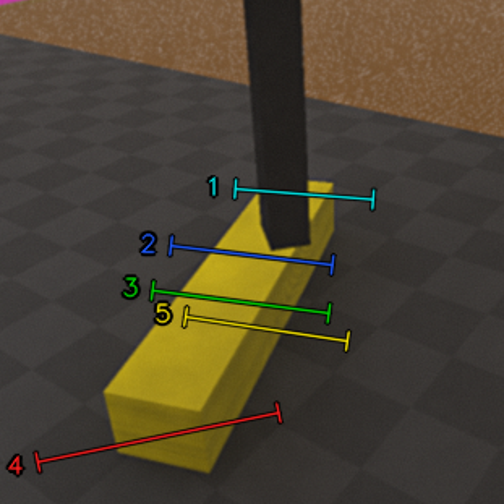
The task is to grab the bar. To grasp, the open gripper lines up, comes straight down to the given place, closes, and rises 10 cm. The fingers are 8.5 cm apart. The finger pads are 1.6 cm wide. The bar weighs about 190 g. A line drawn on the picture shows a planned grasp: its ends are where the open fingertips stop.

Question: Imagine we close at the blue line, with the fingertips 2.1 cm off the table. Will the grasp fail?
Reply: No.
